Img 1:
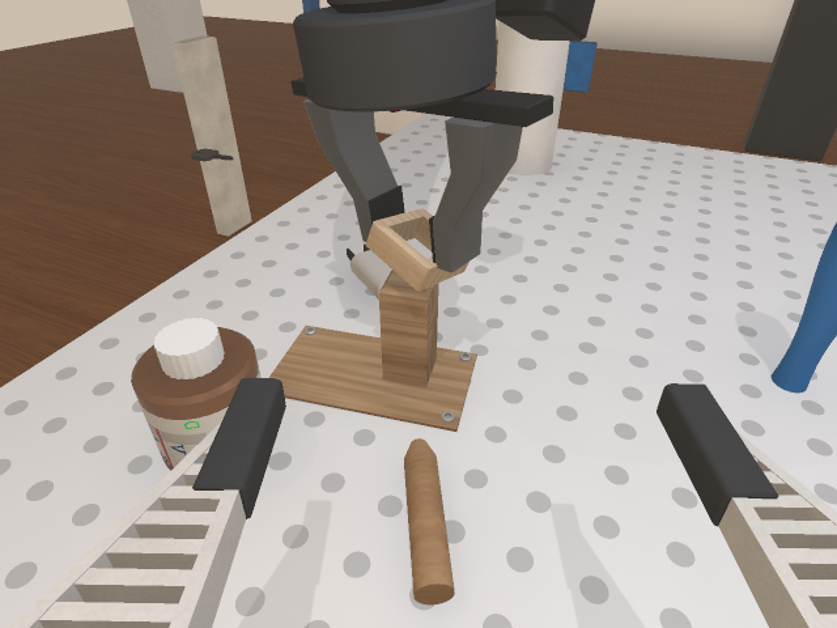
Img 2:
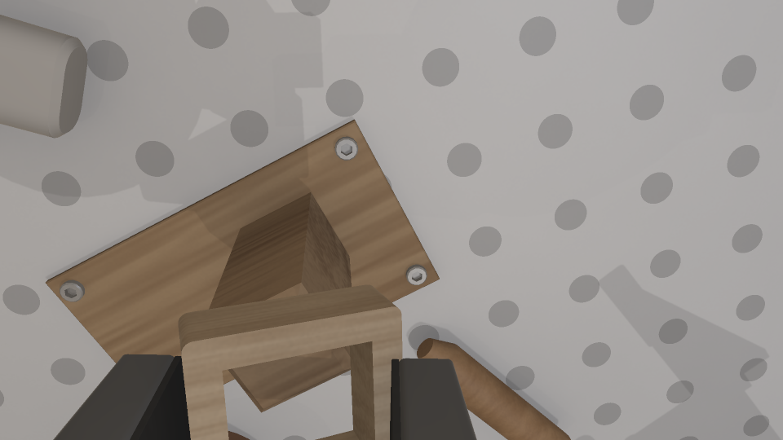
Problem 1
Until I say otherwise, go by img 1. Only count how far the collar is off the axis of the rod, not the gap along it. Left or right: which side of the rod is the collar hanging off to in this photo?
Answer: right
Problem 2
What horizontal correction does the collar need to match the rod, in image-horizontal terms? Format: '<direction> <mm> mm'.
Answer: left 2.9 mm
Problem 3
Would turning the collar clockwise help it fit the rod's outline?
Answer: No.
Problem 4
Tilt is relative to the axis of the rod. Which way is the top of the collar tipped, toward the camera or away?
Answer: toward
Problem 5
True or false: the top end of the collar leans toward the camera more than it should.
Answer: True
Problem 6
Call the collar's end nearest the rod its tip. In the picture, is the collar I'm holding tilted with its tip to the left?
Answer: Yes
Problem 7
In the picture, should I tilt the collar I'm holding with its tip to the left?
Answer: No
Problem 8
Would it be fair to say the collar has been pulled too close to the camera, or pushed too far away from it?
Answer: pulled
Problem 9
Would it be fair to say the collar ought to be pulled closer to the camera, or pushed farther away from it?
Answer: pushed
